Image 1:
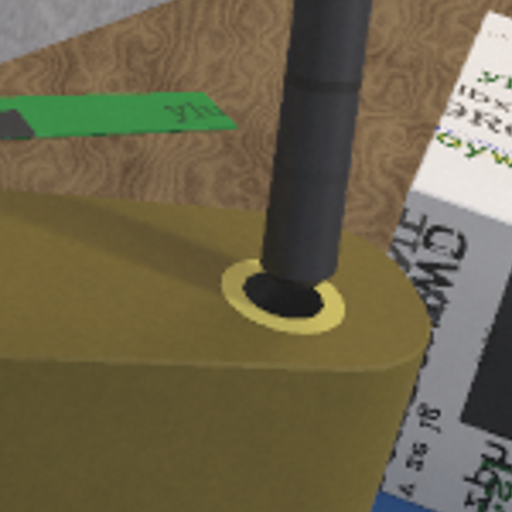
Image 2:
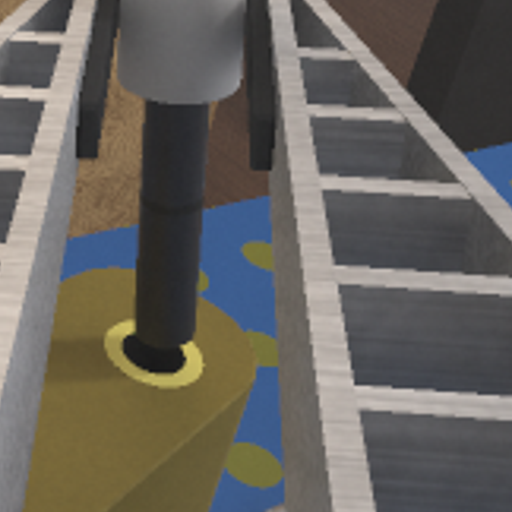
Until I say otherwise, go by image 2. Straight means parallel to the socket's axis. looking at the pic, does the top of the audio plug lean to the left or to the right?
left
